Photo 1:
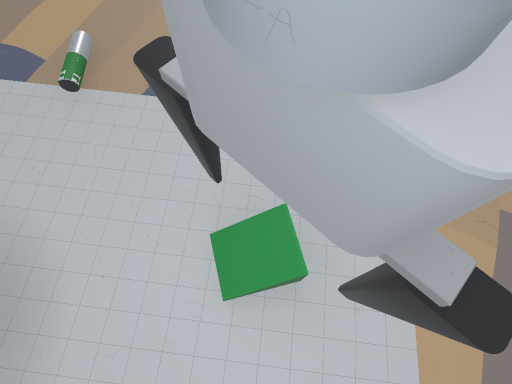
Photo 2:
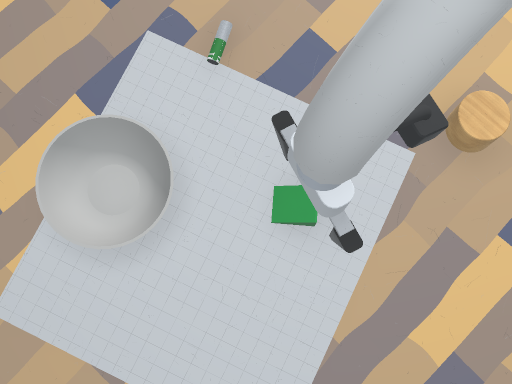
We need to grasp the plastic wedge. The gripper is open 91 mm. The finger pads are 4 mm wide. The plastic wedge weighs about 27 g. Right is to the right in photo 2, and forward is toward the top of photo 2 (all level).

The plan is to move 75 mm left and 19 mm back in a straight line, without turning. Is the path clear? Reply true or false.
true
